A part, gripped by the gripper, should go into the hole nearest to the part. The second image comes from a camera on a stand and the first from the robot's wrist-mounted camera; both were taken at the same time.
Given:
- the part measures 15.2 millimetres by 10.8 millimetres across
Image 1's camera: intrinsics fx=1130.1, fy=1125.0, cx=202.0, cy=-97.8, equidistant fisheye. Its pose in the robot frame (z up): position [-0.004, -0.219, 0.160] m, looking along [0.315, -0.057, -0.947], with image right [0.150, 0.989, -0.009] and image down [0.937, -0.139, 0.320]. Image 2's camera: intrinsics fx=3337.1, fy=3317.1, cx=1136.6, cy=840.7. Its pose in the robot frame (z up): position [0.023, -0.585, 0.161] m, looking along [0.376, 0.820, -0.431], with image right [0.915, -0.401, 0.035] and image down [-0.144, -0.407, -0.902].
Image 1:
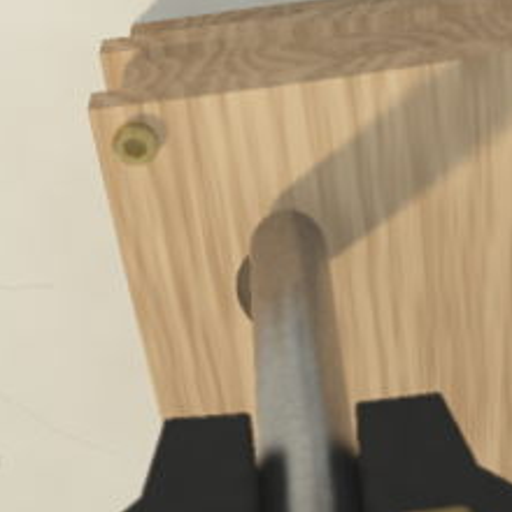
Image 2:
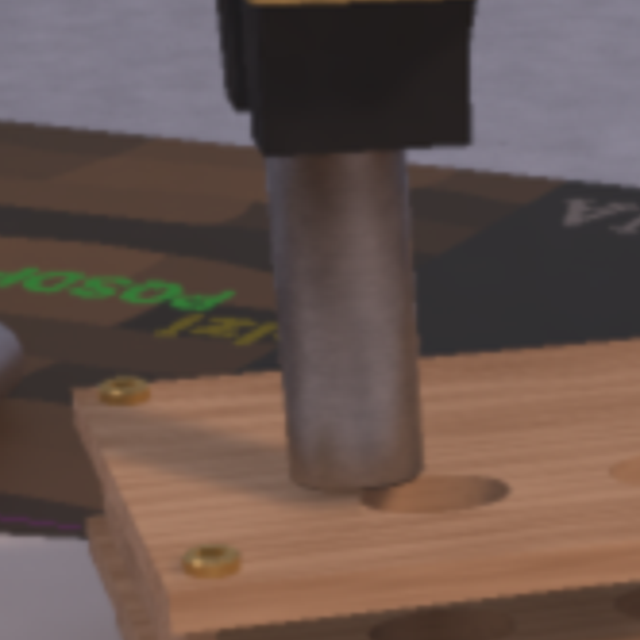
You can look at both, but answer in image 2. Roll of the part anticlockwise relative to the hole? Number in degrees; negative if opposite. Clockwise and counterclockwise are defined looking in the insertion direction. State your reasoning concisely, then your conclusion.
Across its tip, its midline runs from [297, 483] to [418, 472]
Matched to the hole, that would run from [297, 483] to [417, 471]
So it's rolled about 2° clockwise
Answer: -2
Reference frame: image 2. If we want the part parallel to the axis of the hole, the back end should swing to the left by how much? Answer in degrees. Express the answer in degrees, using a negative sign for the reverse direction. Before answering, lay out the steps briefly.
Tip at [358, 477]
30 mm back along its center line: [340, 219]
If it were straight, that would be at [340, 219]
The difference has a component of 0.0 px to the left
At about 9.38 px/mm, that's 0.0 / 9.38 = 0.0 mm
Its back end leans asin(0.0 / 30) = 0° that way
Answer: 0
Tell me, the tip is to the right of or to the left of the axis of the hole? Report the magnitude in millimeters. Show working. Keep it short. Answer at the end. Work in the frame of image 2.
Tip at [358, 477], hole at [435, 494]
Gap along the axis ≈ 2.2 mm
Pushed straight in, it lands at [359, 496]
Its miss has a component of 76.6 px to the left
Scale that way ≈ 8.99 px/mm
Offset = 76.6 / 8.99 = 8.5 mm
Answer: 8.5 mm left
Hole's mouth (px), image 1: [280, 288]
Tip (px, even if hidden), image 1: [288, 251]
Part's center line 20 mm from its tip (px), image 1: [297, 344]
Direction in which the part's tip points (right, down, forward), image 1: [0.01, -0.32, 0.95]
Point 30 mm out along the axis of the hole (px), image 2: [420, 237]
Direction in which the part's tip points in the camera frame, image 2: [-0.04, 0.90, 0.43]
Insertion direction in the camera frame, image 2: [-0.04, 0.90, 0.43]
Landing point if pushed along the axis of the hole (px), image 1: [287, 241]
